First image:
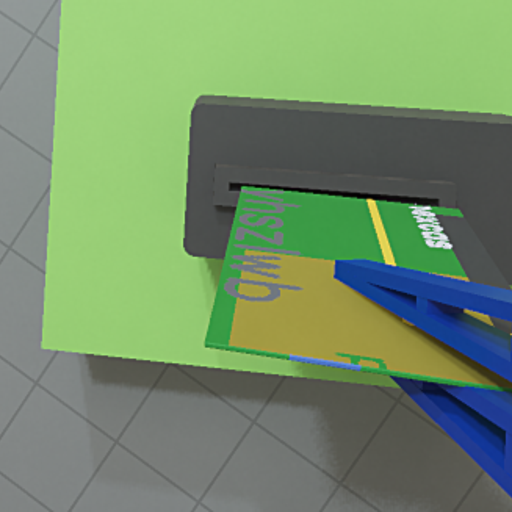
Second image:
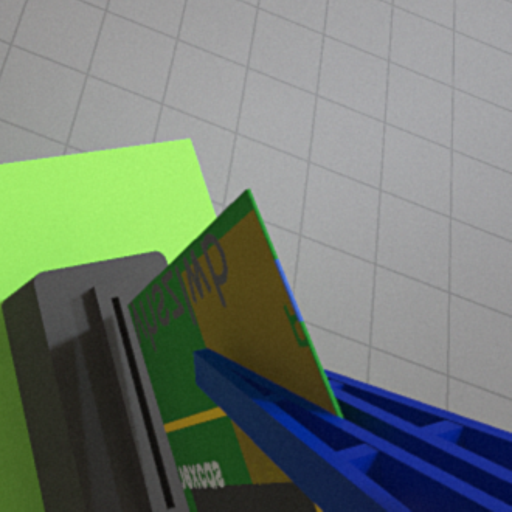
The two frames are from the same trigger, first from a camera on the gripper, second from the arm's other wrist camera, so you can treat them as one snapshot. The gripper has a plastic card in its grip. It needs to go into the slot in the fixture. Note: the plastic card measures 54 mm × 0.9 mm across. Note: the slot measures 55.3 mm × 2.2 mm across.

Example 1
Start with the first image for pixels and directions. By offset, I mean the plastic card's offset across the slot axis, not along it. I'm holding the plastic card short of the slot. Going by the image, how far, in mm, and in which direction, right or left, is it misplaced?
2 mm, right
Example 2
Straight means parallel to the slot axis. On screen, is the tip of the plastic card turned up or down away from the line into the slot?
up
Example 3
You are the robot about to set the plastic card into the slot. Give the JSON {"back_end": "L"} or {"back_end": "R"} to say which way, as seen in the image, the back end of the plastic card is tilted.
{"back_end": "L"}
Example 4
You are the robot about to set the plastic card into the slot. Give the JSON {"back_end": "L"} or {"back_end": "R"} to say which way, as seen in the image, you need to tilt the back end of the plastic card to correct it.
{"back_end": "R"}
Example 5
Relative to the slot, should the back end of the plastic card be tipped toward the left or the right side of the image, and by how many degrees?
Toward the right side, 6 degrees
